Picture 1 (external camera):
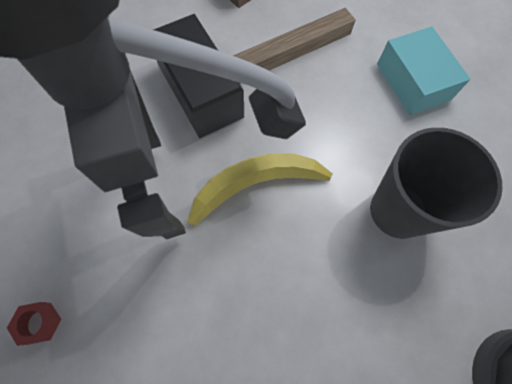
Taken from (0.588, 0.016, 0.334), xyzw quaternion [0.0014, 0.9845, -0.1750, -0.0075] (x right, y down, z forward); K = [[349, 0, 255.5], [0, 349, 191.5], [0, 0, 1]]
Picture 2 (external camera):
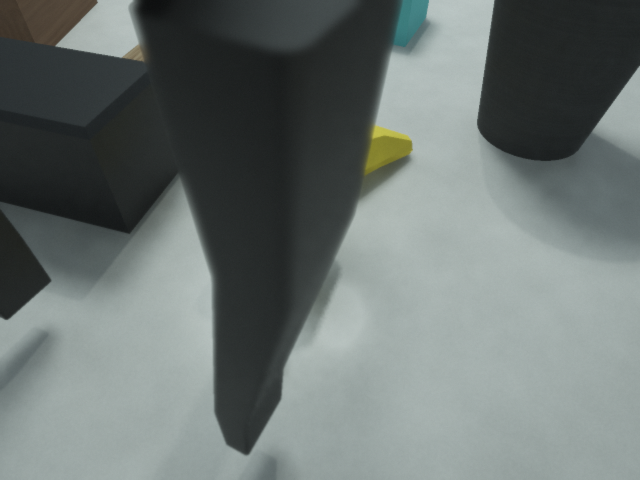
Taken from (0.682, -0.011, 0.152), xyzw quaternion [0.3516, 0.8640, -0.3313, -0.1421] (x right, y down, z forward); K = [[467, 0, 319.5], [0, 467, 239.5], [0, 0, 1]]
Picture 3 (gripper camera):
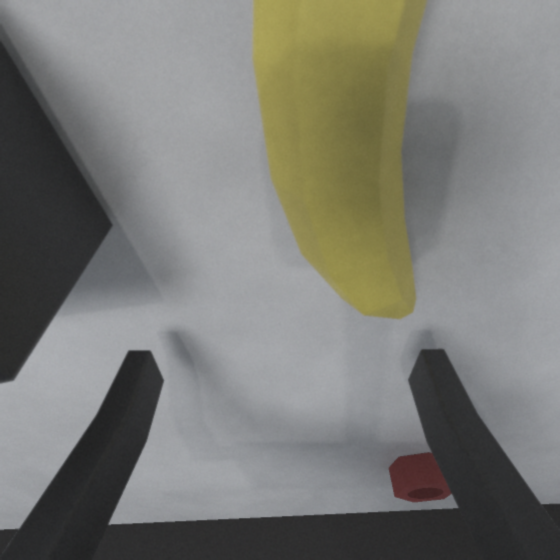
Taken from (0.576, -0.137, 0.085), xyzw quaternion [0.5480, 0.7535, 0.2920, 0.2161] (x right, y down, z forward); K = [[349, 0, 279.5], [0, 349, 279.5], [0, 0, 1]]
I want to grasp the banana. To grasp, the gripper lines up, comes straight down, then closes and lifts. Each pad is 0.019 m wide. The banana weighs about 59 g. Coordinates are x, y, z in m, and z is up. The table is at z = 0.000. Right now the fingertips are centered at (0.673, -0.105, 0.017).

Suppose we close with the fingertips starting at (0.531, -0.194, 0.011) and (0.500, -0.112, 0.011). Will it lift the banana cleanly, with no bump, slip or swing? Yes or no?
No
